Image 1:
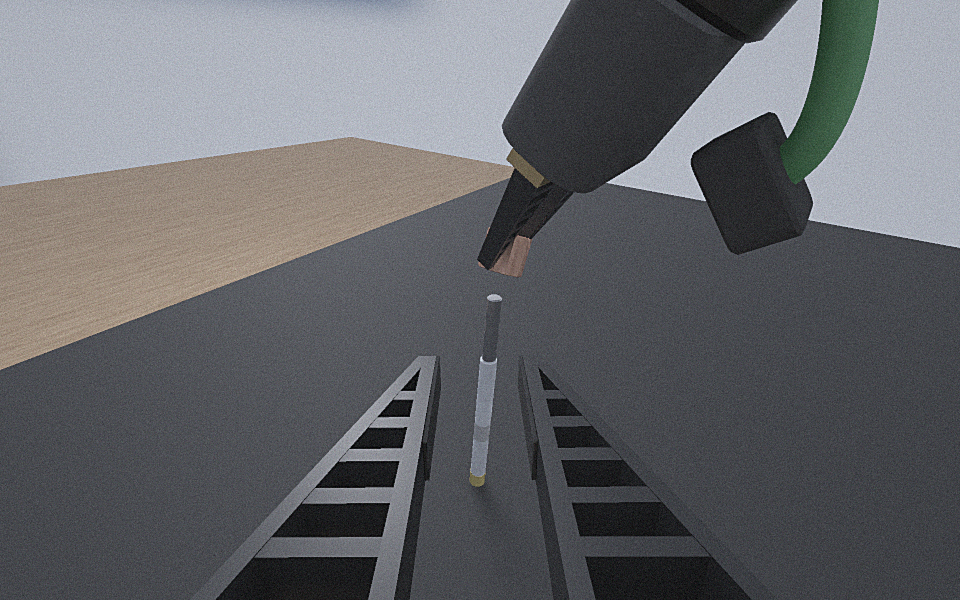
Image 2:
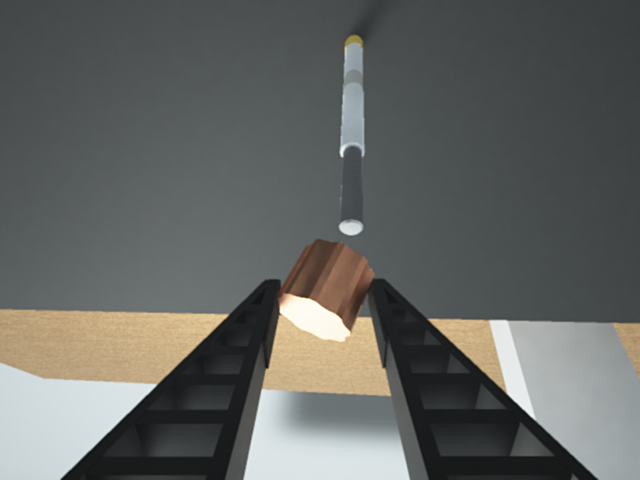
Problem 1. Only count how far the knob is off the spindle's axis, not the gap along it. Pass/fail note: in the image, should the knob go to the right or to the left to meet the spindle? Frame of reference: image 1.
To the left
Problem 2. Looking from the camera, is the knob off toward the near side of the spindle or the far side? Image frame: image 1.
Far side
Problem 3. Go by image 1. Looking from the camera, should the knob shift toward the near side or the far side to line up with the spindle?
Near side
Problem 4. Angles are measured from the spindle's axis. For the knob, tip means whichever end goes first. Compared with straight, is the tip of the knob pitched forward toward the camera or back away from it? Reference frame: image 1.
The tip is pitched forward toward the camera.
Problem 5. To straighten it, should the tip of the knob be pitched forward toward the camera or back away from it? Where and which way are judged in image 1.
The tip should be pitched back away from the camera.
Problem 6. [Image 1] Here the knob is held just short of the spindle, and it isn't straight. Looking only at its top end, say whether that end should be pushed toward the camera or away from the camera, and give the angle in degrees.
Toward the camera, 18.4°
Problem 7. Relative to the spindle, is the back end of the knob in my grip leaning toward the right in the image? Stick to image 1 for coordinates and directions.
Yes
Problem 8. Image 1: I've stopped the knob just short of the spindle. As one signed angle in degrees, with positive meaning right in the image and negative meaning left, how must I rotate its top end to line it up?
-10.4°
